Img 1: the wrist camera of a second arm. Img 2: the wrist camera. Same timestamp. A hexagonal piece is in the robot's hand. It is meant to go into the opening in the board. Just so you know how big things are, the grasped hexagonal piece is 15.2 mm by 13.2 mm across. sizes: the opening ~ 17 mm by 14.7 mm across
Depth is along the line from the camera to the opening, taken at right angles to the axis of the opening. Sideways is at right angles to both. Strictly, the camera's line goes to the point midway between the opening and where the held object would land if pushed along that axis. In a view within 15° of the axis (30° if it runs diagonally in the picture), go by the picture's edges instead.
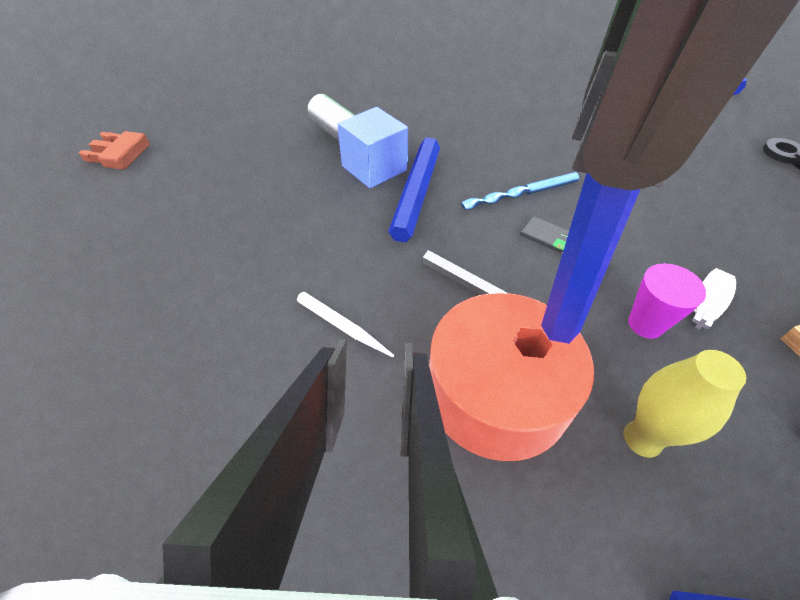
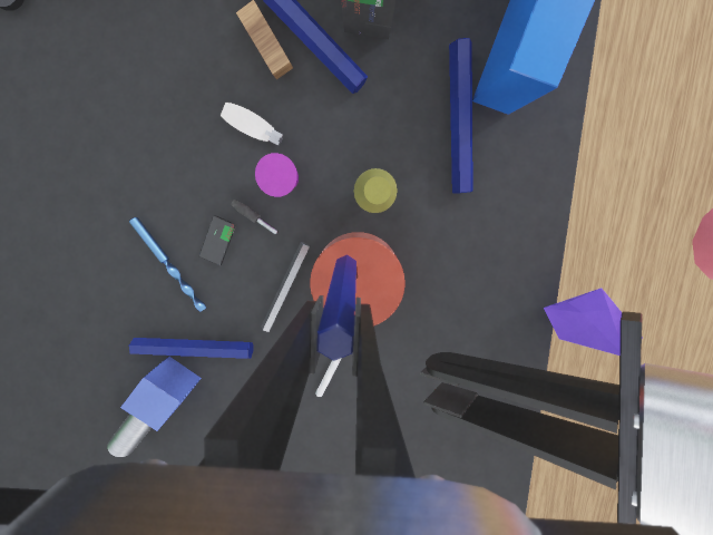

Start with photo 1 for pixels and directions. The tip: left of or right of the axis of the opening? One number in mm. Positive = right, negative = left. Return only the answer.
7.8
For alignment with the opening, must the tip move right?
no
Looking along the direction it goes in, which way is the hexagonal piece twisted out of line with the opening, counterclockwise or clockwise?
It's twisted 9° clockwise out of line.
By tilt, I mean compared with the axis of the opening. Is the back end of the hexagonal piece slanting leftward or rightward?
It slants leftward.
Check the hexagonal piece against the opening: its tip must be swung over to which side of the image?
Left
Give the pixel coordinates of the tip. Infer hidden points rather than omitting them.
(559, 329)
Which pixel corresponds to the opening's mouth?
(532, 342)
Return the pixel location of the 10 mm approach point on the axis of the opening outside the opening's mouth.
(538, 328)
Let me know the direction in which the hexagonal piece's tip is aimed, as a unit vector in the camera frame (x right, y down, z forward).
[0.07, 0.63, 0.77]
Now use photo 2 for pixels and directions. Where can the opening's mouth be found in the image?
(346, 273)
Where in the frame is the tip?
(346, 265)
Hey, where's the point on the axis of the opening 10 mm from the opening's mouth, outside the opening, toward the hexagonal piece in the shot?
(346, 276)
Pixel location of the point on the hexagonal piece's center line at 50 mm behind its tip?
(342, 293)
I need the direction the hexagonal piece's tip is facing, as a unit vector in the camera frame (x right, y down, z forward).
[0.01, -0.29, 0.96]
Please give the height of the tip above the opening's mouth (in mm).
11.7 mm
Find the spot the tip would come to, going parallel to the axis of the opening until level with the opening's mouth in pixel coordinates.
(346, 261)
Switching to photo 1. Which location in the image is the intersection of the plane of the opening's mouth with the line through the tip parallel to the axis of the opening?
(552, 345)
